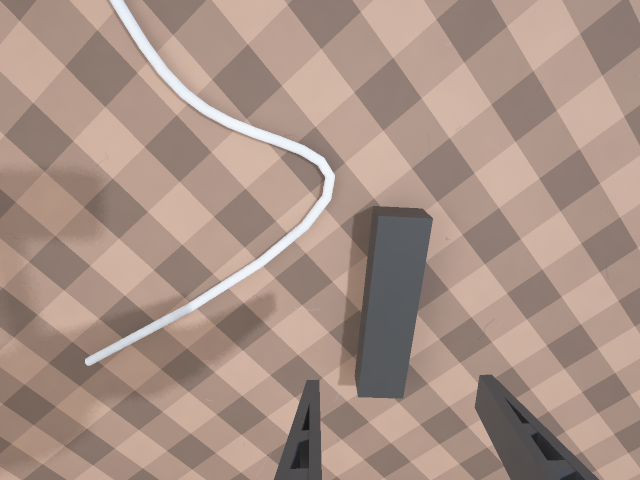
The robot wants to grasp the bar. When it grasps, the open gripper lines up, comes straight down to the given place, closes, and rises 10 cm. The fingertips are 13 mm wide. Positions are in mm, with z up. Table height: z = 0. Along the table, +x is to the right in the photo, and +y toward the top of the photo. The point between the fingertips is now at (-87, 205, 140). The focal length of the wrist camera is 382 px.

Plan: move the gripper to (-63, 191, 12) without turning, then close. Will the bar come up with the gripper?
Yes

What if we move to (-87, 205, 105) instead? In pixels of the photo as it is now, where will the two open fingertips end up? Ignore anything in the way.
(318, 332) and (441, 328)

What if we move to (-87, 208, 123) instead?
(318, 356) and (458, 352)

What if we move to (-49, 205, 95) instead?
(406, 318) and (522, 315)

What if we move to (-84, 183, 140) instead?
(329, 449) and (476, 444)

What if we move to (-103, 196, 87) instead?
(281, 328) and (390, 325)

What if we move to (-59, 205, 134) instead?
(402, 381) and (551, 376)
